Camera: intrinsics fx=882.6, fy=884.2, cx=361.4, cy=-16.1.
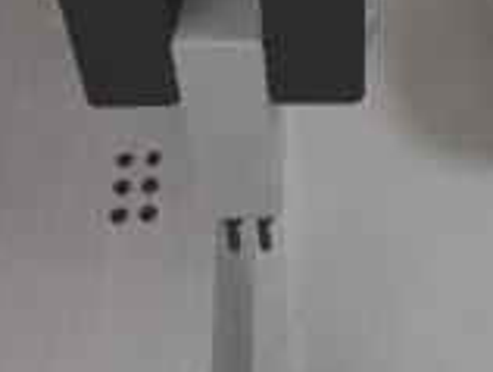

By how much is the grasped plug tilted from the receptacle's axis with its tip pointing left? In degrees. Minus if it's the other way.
3
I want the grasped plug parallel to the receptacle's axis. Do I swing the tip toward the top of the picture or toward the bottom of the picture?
up
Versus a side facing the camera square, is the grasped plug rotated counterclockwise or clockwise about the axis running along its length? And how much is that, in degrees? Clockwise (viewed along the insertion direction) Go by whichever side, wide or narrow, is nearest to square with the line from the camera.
11° clockwise
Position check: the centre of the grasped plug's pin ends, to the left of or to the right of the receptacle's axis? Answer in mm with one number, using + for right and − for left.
15
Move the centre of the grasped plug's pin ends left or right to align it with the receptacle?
left
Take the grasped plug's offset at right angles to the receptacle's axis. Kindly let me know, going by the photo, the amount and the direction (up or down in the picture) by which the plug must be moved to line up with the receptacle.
Up, 5 mm
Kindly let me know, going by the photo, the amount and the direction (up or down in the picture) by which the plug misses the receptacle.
Down, 5 mm
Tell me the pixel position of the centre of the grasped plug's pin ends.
(253, 220)
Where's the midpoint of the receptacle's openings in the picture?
(135, 185)
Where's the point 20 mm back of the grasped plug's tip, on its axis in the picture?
(237, 101)
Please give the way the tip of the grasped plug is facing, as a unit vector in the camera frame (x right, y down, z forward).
[0.00, 0.77, 0.63]
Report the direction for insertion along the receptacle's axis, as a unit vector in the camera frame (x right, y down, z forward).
[0.06, 0.53, 0.85]
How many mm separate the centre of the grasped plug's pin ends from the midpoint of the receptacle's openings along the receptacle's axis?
3 mm
